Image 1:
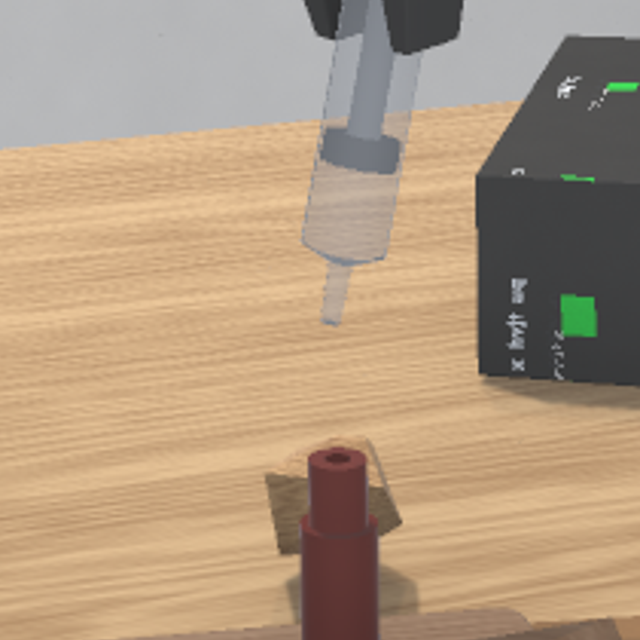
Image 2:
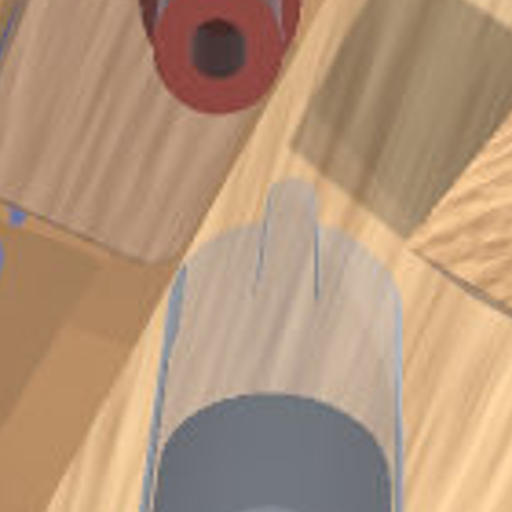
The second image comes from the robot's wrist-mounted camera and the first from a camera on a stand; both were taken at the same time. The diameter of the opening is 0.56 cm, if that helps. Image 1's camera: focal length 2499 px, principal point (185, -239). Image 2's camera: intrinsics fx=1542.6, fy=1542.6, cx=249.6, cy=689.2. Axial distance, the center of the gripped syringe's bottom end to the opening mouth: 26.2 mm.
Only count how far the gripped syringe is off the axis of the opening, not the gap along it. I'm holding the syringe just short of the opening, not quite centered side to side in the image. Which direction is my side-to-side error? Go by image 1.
Leftward.
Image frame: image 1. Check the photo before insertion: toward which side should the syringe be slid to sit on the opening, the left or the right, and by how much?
The right, 1 mm
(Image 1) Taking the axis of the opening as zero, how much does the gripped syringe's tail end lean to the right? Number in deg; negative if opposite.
11.0
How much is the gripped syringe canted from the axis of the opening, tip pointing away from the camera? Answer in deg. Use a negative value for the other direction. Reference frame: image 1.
-4.5
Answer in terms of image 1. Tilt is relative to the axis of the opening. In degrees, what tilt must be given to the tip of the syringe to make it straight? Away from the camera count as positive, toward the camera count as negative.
+4.5°
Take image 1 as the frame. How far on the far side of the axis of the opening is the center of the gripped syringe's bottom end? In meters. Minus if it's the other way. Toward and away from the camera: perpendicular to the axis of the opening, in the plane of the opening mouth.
0.007
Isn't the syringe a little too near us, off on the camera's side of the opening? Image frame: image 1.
No
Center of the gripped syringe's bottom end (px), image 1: (330, 322)
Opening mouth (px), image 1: (337, 458)
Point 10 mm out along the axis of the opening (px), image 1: (336, 411)
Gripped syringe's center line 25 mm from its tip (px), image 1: (351, 204)
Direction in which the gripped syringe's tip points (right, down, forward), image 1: [-0.17, 0.98, 0.03]
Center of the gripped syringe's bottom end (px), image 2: (292, 199)
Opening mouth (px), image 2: (217, 49)
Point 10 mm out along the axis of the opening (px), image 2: (215, 86)
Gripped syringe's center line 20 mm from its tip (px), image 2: (282, 356)
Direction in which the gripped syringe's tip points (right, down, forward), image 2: [0.06, -0.79, 0.62]
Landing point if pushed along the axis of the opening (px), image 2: (287, 88)
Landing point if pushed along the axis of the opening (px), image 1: (332, 445)
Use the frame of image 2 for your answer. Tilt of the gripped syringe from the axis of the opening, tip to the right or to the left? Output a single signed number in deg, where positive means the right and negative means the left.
3.0
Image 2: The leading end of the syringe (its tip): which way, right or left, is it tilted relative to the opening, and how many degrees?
Right, 3.0°
